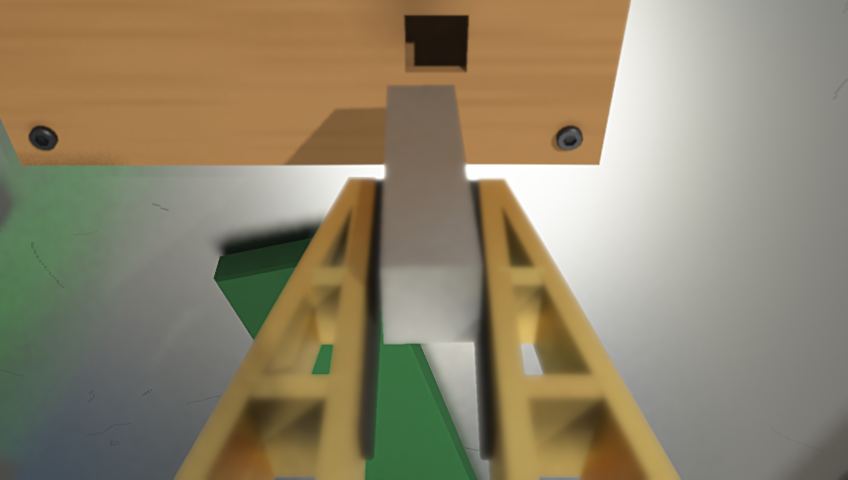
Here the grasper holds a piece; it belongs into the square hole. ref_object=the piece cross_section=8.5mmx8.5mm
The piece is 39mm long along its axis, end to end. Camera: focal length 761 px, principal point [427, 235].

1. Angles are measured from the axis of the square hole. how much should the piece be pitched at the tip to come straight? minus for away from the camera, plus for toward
+8°
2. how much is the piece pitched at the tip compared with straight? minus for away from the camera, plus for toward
-8°
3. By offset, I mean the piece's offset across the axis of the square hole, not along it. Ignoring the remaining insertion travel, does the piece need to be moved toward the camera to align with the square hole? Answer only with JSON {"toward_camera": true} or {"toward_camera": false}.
{"toward_camera": true}
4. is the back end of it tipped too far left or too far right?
right
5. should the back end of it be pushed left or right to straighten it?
left
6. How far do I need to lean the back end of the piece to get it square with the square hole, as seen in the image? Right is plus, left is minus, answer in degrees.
-2°
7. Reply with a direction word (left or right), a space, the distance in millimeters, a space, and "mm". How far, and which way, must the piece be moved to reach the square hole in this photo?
right 2.1 mm
